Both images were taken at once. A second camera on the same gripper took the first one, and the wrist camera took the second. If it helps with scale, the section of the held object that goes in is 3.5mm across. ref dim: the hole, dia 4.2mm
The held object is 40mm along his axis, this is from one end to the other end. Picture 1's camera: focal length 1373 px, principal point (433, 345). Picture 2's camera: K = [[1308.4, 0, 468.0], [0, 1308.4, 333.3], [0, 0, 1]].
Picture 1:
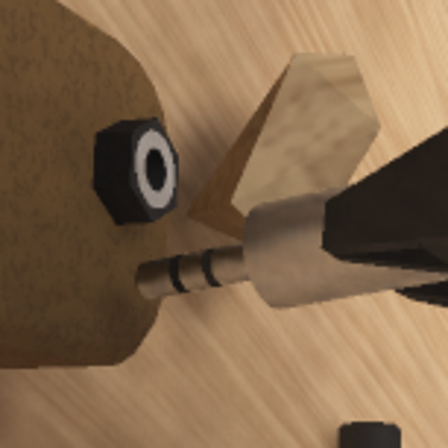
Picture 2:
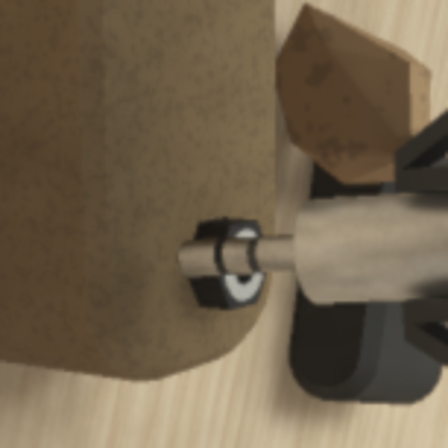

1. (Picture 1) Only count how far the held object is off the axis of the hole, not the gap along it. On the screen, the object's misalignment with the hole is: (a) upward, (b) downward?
(b) downward
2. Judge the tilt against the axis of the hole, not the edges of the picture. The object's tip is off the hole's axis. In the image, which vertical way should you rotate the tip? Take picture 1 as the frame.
Up
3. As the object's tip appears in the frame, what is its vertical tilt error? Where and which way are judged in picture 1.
Tip tilted down
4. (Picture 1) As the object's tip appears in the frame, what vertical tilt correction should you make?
Tip tilted up
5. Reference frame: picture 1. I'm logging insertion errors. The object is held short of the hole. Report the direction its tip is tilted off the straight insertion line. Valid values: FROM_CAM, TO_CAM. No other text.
FROM_CAM
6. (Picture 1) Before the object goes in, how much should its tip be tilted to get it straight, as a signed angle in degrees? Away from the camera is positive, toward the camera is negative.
-5.7°
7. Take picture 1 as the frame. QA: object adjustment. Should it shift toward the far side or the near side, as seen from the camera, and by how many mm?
Far side, 5 mm
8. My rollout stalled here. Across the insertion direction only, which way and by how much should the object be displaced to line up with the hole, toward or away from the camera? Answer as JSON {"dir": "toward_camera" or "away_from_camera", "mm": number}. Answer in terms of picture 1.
{"dir": "away_from_camera", "mm": 5}
